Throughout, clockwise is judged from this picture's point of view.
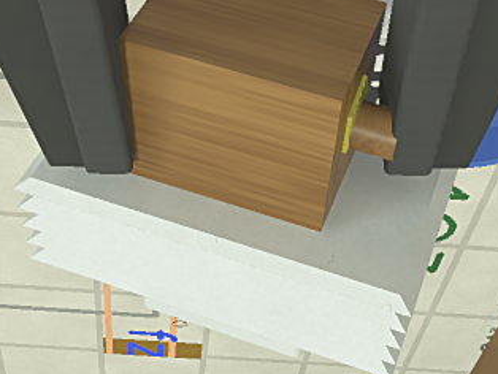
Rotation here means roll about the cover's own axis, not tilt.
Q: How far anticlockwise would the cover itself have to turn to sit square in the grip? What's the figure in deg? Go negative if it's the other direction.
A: 19.7
